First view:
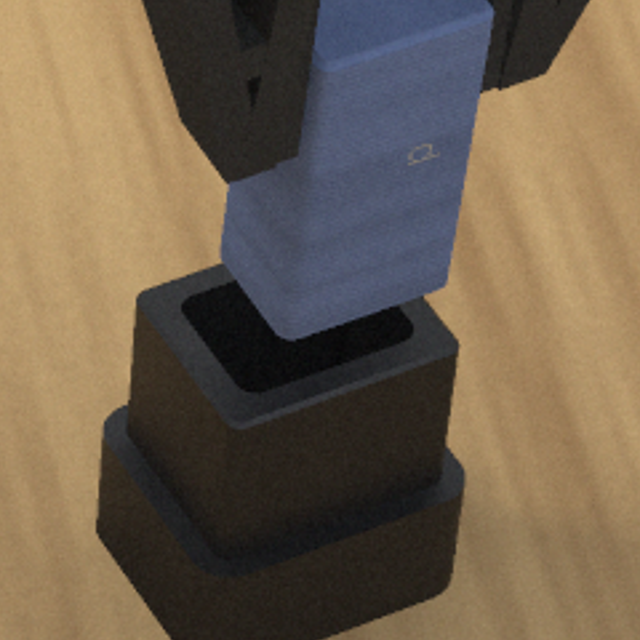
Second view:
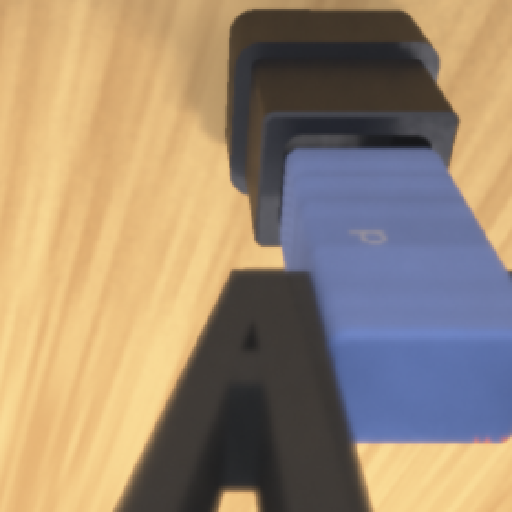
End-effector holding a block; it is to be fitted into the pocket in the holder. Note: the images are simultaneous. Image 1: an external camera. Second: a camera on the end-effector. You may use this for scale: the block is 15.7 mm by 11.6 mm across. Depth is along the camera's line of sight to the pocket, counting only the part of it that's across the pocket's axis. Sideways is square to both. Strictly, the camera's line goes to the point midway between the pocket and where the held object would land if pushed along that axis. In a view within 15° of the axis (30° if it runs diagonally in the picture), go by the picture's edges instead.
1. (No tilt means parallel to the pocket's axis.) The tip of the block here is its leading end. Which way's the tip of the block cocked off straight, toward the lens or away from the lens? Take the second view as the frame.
Away

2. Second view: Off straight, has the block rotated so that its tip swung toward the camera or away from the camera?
Away from the camera

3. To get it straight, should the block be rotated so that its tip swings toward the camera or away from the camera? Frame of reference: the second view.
Toward the camera

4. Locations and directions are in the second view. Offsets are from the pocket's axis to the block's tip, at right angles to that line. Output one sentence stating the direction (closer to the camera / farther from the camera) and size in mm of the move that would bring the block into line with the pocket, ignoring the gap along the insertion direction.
Move it 3 mm farther from the camera.

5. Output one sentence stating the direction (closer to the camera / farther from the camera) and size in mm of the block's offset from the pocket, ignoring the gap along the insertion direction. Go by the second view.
The block is 3 mm closer to the camera.

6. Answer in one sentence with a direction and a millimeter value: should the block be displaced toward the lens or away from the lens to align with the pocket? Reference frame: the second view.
It should be displaced 3 mm away from the lens.
